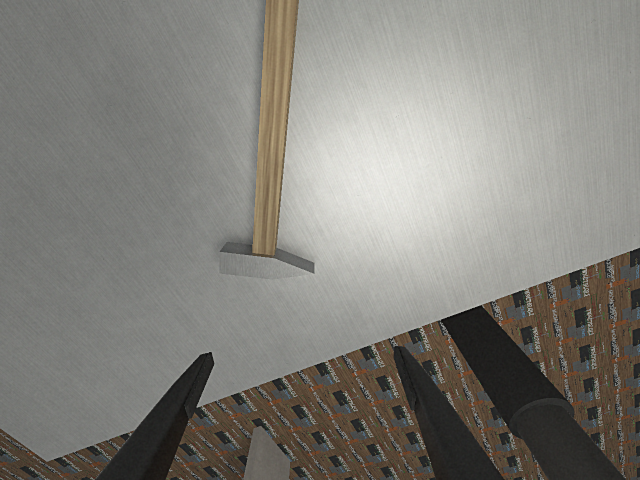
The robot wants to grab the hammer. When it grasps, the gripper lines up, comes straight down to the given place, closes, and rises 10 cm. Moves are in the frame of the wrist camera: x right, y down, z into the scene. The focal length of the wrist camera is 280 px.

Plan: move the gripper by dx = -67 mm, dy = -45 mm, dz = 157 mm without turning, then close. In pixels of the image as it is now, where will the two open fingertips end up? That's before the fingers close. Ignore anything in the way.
(206, 252) and (290, 249)

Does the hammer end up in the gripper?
Yes
